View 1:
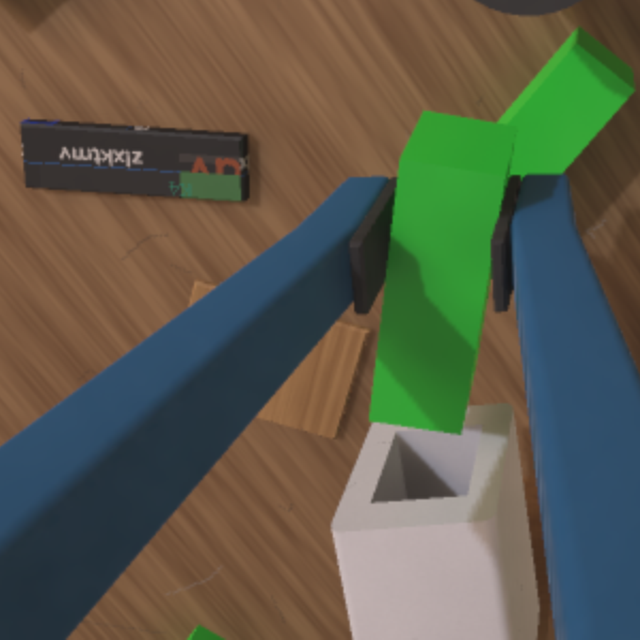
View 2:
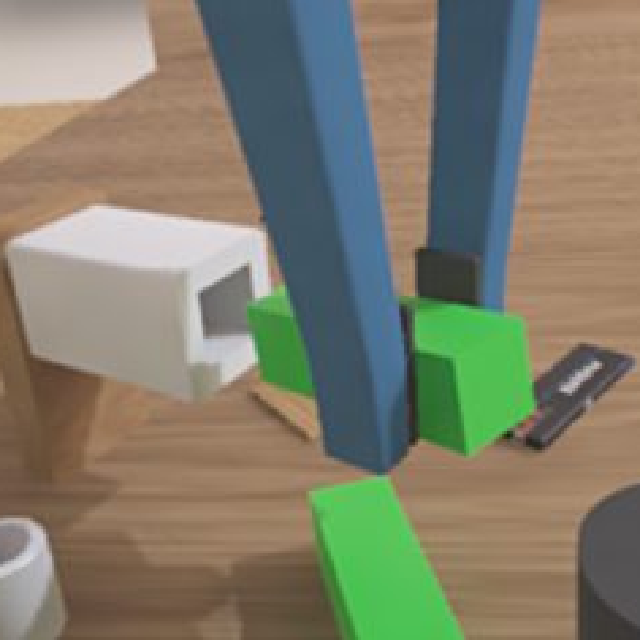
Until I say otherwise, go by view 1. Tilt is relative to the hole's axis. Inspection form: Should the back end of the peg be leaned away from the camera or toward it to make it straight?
The back end should be leaned 12° away from the camera.
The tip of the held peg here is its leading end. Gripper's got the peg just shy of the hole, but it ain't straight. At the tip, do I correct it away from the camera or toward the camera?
Toward
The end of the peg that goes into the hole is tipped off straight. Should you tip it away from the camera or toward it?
toward
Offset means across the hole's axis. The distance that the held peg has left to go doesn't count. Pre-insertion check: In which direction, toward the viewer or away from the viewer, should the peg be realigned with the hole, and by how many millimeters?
Away from the viewer, 0.9 mm
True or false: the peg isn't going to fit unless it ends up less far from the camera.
False
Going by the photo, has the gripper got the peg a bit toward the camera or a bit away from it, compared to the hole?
A bit toward the camera, 0.9 mm.
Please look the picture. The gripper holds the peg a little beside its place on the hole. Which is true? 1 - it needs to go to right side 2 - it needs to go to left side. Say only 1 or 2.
2
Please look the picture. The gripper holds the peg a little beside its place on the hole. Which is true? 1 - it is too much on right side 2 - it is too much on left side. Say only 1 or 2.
1
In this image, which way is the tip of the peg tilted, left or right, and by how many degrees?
Left, 13 degrees
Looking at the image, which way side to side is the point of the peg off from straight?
Left
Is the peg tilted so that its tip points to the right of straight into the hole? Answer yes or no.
no
